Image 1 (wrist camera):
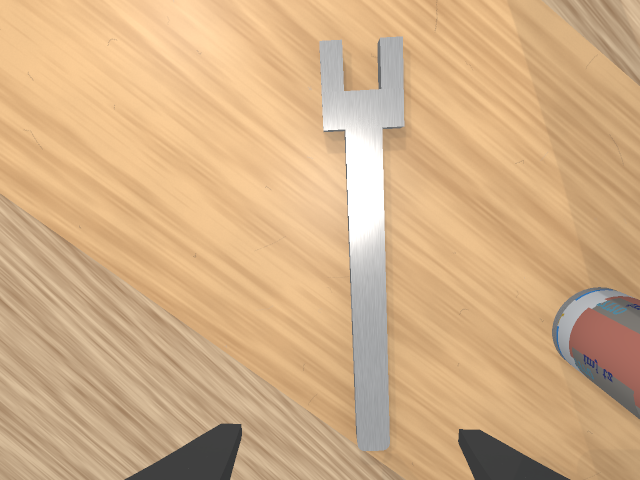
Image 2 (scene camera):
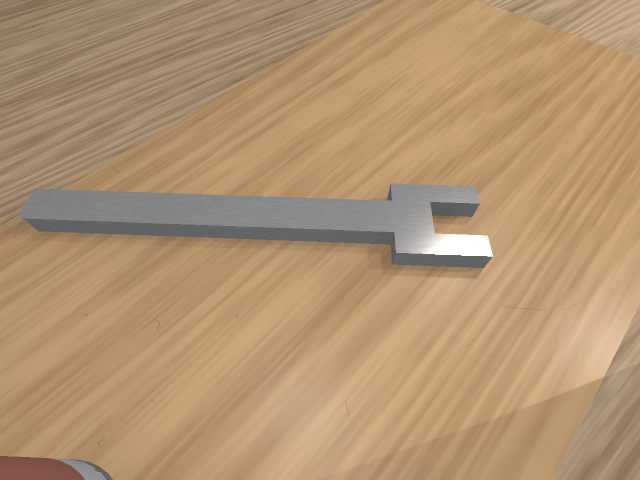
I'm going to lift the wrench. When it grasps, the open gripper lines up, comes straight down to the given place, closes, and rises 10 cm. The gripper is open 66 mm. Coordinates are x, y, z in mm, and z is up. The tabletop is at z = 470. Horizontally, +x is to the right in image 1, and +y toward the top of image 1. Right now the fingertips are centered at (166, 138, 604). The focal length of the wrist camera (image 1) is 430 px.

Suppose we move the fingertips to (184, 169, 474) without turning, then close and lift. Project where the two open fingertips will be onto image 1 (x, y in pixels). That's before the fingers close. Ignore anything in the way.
(312, 250) and (424, 253)

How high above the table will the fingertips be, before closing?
4 mm

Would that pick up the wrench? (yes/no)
yes

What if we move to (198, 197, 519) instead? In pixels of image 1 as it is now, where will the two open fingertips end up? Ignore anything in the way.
(339, 211) and (477, 214)

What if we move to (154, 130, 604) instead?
(203, 454) and (417, 459)
